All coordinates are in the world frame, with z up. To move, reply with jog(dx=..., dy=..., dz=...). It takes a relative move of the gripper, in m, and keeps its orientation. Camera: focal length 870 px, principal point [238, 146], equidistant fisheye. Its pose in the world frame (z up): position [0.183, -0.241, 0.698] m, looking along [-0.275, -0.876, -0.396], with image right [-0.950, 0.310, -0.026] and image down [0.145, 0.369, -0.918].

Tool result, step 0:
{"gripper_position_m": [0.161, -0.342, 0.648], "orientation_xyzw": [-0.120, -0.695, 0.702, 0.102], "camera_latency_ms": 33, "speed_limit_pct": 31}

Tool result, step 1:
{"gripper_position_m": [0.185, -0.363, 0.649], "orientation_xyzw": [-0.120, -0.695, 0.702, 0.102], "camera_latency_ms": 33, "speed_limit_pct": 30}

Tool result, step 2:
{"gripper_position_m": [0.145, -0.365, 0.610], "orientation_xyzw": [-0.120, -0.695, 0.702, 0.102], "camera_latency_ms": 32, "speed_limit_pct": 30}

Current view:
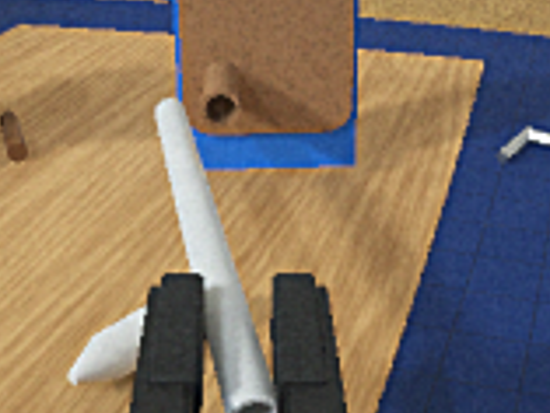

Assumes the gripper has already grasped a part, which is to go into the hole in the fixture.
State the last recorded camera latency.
32 ms
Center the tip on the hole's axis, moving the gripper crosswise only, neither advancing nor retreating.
jog(dx=-0.014, dy=0.005, dz=0.000)
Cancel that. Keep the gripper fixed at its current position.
jog(dx=0.000, dy=0.000, dz=0.000)
